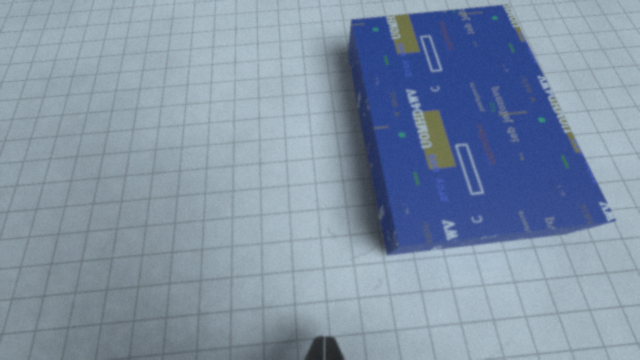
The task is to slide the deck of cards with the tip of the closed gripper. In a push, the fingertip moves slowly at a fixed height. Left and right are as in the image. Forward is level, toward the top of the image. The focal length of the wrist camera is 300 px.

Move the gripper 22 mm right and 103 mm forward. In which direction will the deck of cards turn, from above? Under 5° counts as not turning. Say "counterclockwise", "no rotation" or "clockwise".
clockwise
